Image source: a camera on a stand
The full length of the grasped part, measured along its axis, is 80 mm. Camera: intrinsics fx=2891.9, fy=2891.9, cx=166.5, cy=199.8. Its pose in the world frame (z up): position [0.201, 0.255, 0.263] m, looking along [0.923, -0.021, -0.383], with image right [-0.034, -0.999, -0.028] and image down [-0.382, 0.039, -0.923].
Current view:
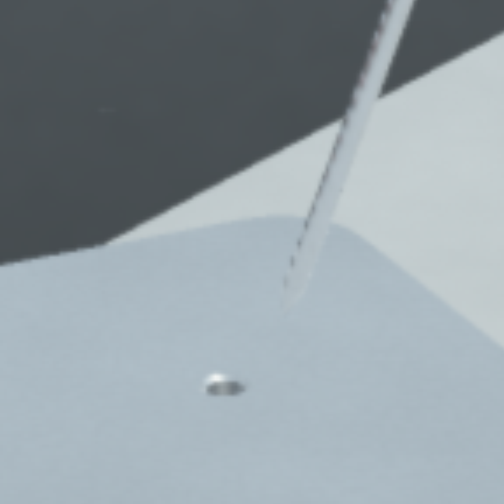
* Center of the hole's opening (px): [225, 384]
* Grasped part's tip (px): [283, 315]
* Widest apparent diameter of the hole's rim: 40 px
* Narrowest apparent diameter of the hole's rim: 18 px
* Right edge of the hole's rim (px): [245, 384]
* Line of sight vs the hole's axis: 64°
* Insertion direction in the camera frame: [0.03, 0.92, 0.38]
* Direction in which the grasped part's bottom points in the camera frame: [-0.27, 0.82, 0.51]
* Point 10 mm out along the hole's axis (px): [222, 274]

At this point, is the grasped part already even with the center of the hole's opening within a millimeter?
No
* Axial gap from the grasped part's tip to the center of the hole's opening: 9 mm
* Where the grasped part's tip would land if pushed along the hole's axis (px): [284, 415]
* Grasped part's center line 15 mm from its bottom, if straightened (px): [281, 140]

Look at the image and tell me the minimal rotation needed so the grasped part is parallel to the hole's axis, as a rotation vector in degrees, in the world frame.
[-17, 10, 0]

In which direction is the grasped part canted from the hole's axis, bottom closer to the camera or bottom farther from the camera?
Farther

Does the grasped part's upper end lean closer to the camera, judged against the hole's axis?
Yes

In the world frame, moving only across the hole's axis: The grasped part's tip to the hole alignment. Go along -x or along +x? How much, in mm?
6 mm +x

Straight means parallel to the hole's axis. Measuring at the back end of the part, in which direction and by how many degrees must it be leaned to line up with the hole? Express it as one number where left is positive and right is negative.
+18°

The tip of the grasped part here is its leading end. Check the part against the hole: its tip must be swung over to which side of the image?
Right

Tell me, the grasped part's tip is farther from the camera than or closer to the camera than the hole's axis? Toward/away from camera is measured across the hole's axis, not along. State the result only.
Closer

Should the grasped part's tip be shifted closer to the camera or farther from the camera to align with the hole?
Farther

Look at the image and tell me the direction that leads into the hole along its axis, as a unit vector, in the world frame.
[0.00, 0.00, -1.00]
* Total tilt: 20°
